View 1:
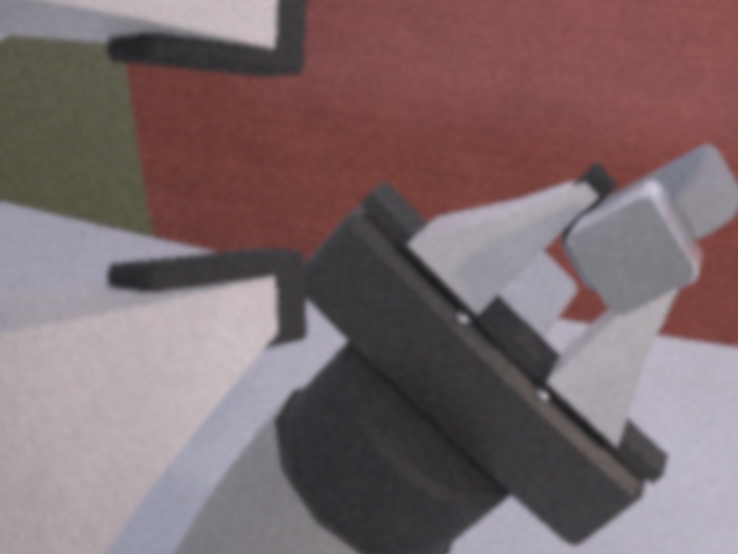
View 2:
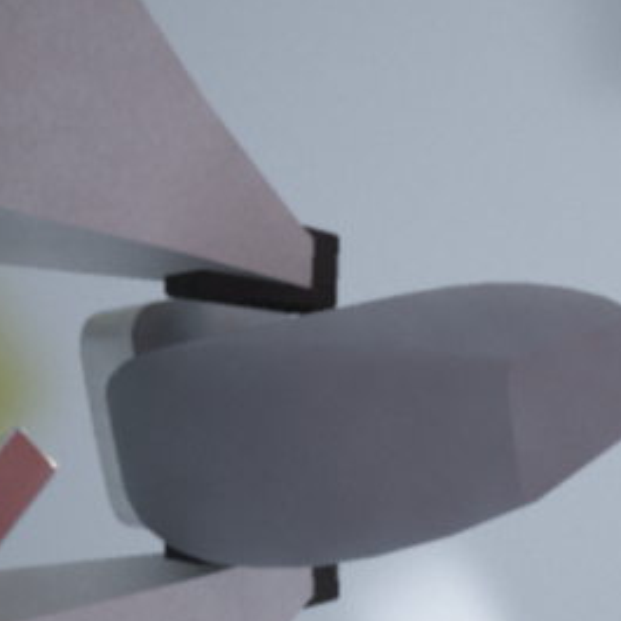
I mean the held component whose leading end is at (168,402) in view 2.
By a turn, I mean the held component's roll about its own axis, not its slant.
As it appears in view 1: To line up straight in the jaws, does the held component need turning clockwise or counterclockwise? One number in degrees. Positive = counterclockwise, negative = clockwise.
14
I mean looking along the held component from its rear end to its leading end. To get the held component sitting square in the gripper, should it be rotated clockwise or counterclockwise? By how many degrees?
14° clockwise
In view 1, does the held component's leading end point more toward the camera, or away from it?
toward
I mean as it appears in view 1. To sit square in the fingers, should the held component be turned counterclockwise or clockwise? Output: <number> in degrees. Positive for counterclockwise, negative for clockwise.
14
